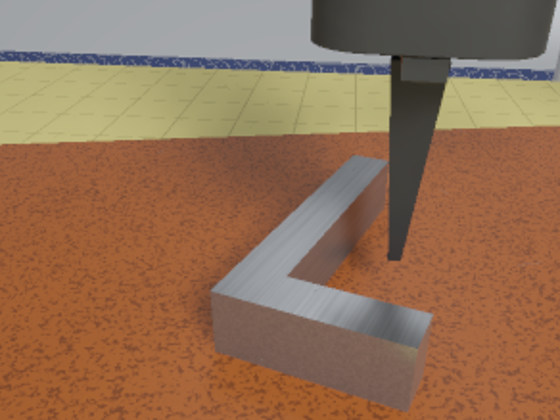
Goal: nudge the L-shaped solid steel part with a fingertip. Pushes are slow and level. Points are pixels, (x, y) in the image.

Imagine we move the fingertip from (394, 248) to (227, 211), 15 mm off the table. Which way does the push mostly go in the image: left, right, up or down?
left

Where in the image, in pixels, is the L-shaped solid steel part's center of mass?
(323, 262)

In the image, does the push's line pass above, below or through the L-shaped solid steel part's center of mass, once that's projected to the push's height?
Above it

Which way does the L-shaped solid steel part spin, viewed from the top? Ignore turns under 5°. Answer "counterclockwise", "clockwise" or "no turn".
counterclockwise
